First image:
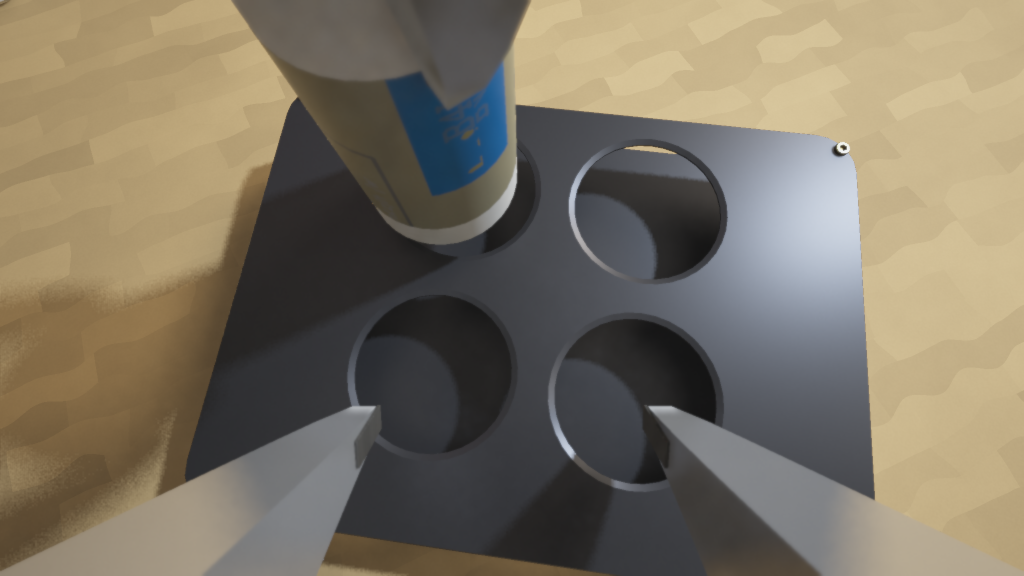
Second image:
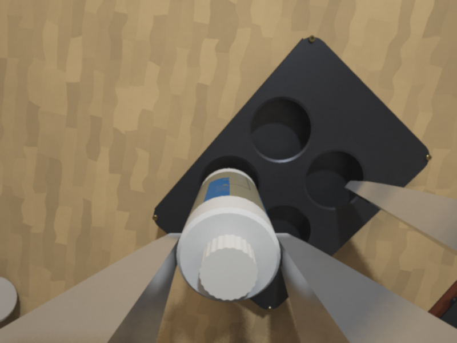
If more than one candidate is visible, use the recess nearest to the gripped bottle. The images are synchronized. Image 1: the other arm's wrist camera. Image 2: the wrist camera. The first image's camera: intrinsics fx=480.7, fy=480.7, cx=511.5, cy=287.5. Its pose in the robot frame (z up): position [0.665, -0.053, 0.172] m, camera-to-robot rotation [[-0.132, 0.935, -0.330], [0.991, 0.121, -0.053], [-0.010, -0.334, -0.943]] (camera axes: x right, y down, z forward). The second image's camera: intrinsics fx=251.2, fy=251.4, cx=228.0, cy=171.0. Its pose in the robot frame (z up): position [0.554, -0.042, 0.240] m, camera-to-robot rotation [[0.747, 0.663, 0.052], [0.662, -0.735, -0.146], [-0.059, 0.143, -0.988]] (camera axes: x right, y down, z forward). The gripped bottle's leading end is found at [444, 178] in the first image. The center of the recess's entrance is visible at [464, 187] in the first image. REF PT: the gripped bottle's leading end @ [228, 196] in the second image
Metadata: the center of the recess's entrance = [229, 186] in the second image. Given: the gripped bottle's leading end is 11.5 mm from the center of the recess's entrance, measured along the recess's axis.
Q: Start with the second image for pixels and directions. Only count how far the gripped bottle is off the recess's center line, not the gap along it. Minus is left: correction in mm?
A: 1.2 mm
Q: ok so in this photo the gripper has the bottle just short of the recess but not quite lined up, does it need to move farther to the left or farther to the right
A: farther to the right
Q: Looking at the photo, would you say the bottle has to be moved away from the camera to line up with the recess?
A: No
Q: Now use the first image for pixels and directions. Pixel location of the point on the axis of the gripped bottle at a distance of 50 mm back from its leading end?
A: [411, 78]
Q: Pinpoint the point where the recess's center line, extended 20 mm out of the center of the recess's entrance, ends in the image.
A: [456, 159]
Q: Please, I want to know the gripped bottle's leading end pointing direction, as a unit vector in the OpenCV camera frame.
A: [0.02, 0.26, 0.97]
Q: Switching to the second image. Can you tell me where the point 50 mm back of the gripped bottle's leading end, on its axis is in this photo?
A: [228, 218]
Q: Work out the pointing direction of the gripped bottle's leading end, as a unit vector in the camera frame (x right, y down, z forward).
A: [0.00, -0.20, 0.98]
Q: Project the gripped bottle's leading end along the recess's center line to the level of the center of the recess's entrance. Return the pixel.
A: [228, 192]
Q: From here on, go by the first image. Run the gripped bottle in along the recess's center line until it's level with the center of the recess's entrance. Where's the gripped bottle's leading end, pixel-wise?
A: [449, 193]
